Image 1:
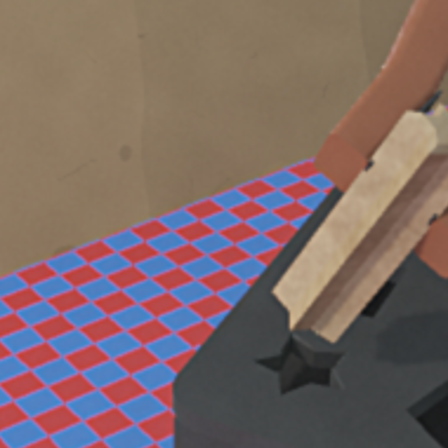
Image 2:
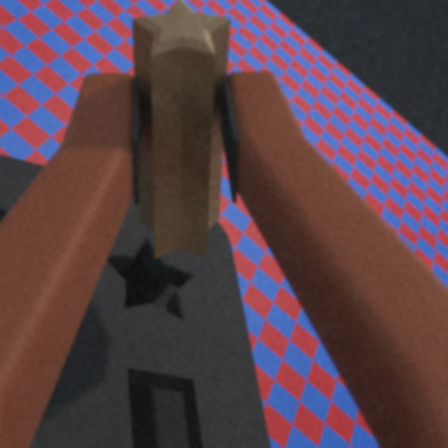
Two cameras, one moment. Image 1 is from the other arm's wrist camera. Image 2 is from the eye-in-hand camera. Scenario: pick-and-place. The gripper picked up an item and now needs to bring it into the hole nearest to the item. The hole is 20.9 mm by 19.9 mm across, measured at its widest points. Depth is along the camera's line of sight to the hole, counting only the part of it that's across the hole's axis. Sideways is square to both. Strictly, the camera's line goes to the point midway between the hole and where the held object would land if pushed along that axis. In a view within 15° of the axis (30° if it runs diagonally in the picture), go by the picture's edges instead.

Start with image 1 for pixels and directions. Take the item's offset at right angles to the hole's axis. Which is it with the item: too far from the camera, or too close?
Too close to the camera, 1.0 mm.
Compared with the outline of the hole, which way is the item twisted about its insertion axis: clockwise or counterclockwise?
It's twisted clockwise.
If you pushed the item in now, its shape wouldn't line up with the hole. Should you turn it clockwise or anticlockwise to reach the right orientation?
Turn it anticlockwise.
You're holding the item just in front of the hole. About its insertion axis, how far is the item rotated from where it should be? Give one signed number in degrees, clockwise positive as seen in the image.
+4°
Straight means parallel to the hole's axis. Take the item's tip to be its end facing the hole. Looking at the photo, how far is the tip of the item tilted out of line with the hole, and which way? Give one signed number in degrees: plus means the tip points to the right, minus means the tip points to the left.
-25°
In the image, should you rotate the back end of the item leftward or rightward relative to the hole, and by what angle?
Leftward, 25°
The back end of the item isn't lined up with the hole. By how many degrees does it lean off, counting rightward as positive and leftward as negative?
+25°
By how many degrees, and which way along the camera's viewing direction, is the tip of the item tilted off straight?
8° away from the camera
